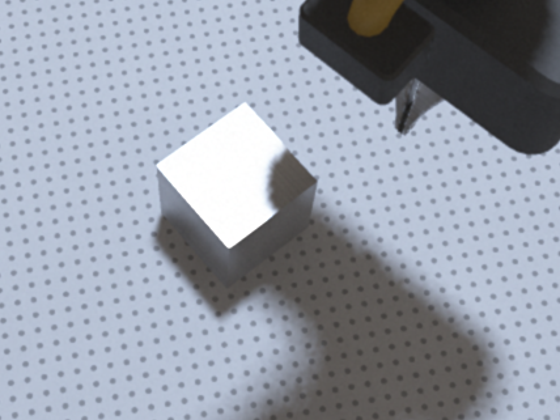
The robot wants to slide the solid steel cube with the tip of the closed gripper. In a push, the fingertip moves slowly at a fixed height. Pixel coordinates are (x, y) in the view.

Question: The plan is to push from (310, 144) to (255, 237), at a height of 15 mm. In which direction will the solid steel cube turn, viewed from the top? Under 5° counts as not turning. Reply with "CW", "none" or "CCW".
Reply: CW
